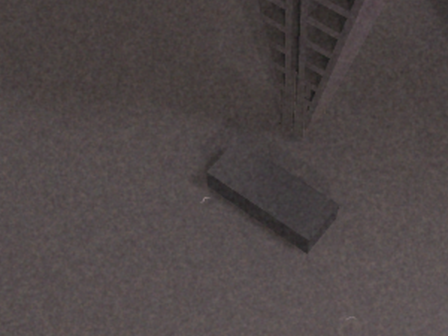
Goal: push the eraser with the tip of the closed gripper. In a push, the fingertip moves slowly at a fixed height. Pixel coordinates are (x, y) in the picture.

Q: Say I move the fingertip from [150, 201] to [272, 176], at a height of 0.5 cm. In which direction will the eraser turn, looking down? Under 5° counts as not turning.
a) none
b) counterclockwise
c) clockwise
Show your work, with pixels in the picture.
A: In the picture, it goes mostly right.
The center of mass is at [271, 195].
The push's line passes above the center of mass.
Pushing right, above the center of mass, turns it clockwise.
Answer: c
